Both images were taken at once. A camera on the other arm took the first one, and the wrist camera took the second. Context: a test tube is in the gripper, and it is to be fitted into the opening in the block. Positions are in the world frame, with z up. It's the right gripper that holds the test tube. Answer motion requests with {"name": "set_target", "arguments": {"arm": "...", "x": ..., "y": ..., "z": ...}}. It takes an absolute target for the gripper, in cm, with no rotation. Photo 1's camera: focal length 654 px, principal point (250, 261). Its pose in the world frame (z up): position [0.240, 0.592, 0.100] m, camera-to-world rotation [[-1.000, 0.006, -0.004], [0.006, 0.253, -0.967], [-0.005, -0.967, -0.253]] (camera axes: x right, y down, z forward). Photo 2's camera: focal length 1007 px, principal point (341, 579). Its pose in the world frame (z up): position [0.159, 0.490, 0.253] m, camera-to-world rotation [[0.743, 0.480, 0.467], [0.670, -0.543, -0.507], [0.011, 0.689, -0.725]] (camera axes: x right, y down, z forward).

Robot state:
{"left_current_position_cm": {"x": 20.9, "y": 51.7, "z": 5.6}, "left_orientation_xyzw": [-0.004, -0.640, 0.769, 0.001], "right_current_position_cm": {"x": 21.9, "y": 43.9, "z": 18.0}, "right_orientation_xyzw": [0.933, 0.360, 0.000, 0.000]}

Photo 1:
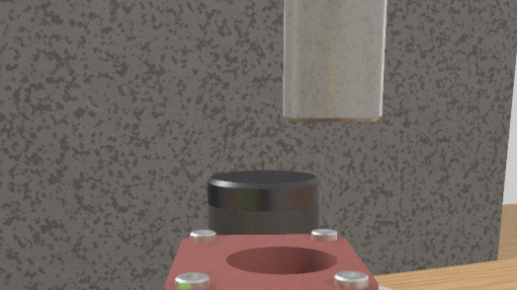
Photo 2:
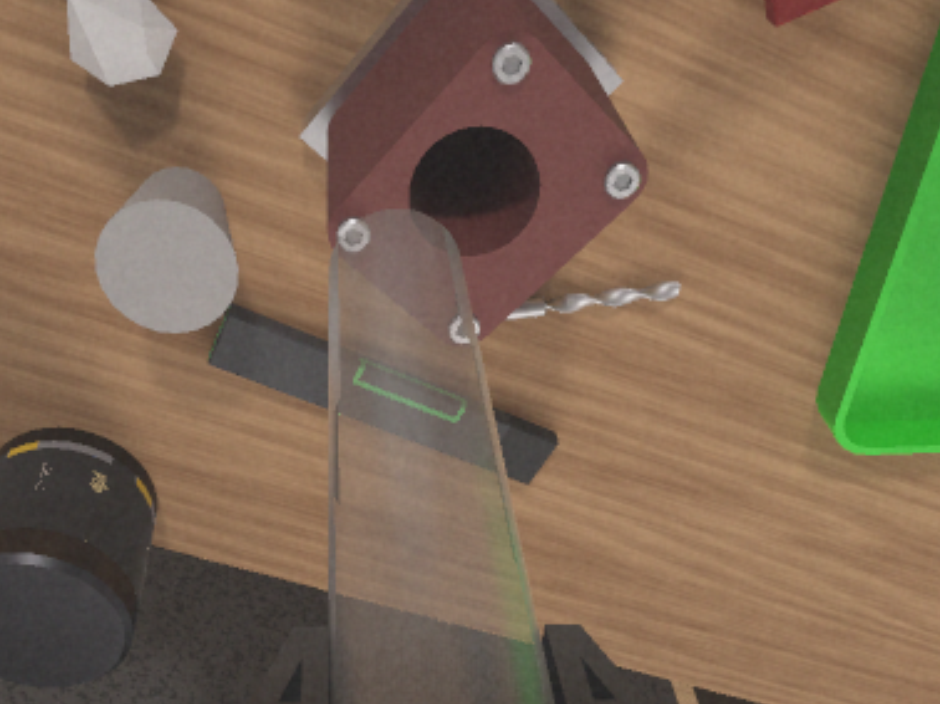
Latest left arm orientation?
[-0.004, -0.640, 0.769, 0.001]
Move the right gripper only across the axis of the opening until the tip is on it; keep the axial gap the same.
{"name": "set_target", "arguments": {"arm": "right", "x": 23.1, "y": 45.1, "z": 18.0}}
